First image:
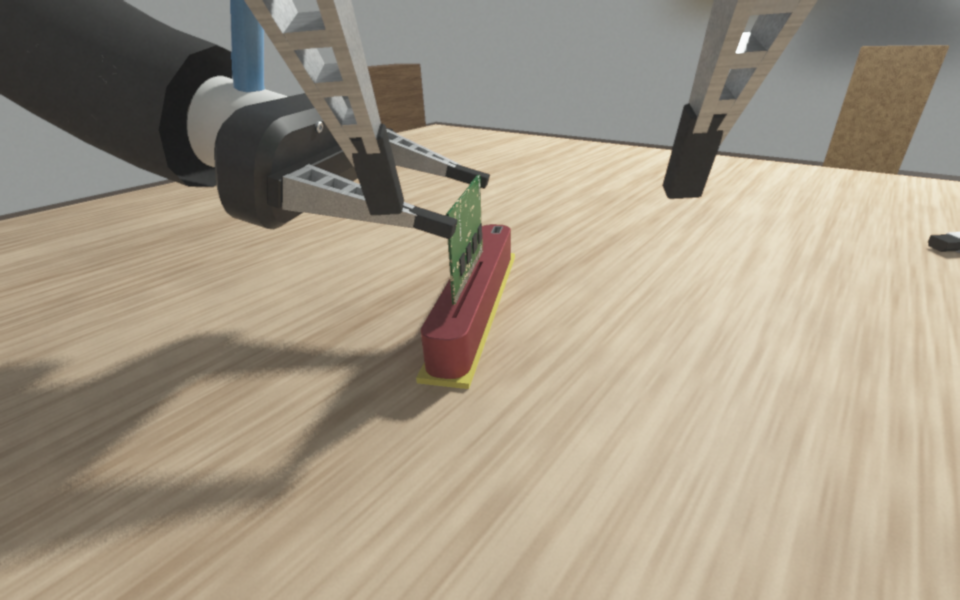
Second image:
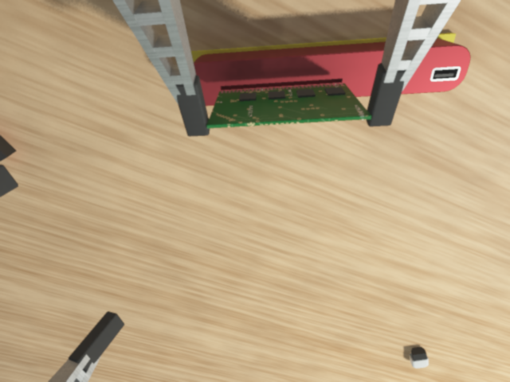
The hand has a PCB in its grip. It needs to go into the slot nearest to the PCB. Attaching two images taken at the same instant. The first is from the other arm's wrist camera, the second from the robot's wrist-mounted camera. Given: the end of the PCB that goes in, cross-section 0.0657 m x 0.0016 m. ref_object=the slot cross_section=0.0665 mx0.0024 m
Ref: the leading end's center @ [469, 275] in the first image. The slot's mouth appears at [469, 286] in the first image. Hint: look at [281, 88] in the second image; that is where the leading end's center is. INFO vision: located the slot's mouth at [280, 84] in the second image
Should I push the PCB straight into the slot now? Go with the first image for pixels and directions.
Yes. It's lined up and straight, so push it straight in.
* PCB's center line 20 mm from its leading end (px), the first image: [467, 241]
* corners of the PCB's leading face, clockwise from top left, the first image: [479, 252], [482, 252], [455, 303], [452, 303]
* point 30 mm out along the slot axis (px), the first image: [466, 236]
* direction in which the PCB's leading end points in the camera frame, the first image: [0.03, 0.87, 0.49]
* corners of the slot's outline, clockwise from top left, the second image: [221, 85], [341, 78], [341, 82], [221, 90]
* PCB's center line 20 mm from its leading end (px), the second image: [283, 100]
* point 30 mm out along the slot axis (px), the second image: [283, 101]
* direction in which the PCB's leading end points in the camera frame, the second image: [0.02, -0.56, 0.83]
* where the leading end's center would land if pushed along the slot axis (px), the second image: [280, 84]
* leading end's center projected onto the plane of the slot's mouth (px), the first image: [469, 286]
